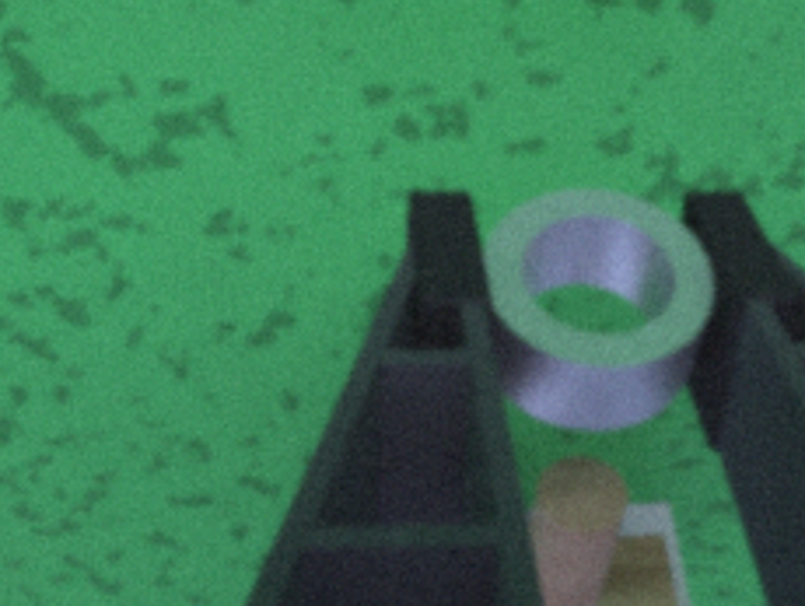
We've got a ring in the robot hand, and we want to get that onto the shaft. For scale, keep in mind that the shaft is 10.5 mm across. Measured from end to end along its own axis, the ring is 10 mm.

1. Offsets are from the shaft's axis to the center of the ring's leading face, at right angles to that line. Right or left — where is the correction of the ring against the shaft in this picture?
Right
